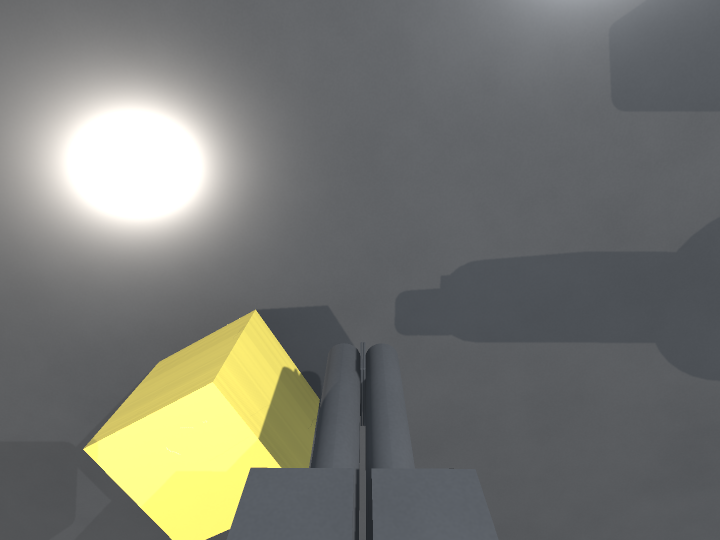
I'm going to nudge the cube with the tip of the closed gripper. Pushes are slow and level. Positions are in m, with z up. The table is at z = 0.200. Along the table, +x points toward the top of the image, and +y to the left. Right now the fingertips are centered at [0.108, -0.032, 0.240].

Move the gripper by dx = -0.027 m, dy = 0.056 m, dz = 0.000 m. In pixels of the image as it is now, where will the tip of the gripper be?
[204, 434]

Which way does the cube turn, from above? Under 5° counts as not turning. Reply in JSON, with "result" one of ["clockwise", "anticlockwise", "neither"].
{"result": "anticlockwise"}

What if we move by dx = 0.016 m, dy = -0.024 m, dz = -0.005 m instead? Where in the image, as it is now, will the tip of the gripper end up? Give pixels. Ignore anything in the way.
[437, 318]

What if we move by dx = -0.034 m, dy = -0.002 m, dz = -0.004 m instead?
[369, 442]

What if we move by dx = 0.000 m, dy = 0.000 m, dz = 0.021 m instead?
[362, 410]

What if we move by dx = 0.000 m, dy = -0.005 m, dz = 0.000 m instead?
[379, 369]

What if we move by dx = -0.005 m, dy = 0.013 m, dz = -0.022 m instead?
[329, 346]

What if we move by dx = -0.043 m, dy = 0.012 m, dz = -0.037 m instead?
[335, 405]

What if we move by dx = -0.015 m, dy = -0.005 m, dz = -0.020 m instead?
[376, 373]
